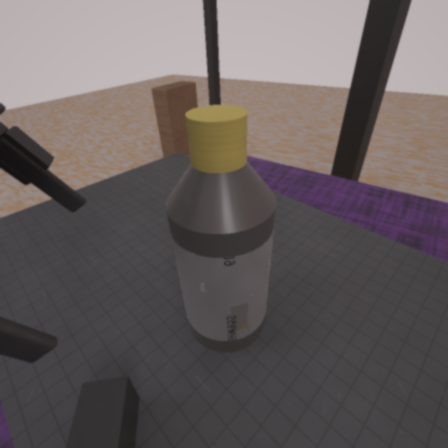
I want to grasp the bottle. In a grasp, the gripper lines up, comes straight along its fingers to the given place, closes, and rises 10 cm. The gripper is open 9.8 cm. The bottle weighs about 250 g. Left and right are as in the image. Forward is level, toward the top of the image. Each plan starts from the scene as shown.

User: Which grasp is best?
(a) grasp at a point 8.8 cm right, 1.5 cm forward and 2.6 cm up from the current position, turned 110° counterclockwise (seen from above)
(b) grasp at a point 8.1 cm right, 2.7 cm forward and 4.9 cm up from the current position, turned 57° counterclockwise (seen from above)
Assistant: (b)

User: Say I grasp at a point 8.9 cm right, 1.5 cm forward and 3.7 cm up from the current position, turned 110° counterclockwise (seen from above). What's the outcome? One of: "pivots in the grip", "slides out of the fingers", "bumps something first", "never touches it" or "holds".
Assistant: slides out of the fingers

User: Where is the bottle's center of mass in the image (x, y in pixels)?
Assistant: (223, 257)

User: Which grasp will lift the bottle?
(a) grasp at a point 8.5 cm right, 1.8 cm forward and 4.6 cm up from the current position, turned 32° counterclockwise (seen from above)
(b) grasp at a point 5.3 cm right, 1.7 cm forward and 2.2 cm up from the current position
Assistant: (a)

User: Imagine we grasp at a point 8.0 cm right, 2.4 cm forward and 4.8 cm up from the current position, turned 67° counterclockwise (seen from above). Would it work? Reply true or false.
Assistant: true

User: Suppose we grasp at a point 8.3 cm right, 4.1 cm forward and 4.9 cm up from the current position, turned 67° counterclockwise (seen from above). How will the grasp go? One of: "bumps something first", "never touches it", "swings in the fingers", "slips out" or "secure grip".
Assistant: secure grip
